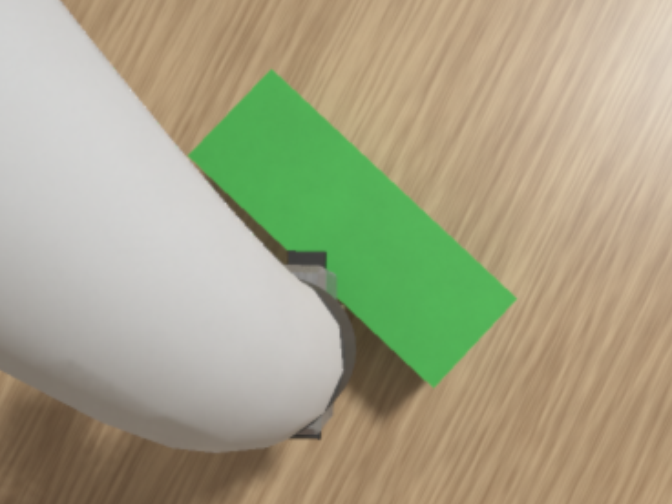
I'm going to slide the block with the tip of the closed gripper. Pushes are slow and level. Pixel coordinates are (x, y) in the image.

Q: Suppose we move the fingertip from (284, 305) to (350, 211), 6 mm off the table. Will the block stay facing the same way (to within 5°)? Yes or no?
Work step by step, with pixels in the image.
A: In the image, it goes mostly up.
The center of mass is at (355, 232). Projected to the push's height, it's at (358, 236).
The push's line passes left of the center of mass.
Pushing up, left of the center of mass, turns it clockwise.
Answer: No
